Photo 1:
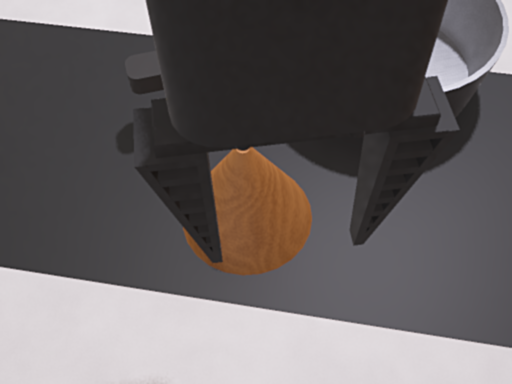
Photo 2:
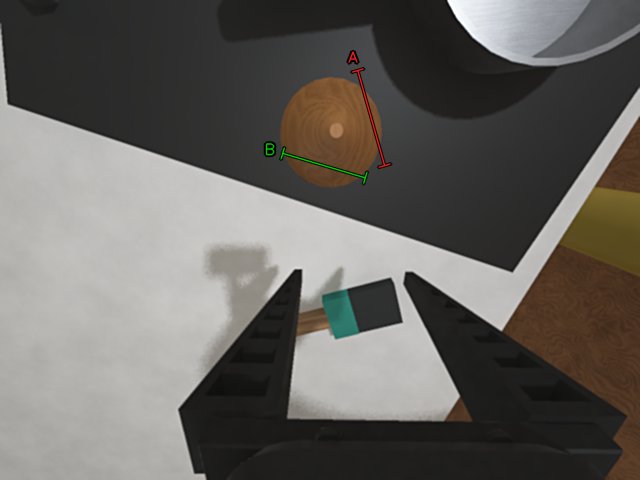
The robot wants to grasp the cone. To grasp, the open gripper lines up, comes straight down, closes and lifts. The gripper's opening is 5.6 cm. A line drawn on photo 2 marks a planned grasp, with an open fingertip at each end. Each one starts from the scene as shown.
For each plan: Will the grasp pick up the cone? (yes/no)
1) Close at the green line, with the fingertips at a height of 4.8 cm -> no
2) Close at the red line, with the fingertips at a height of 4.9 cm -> no
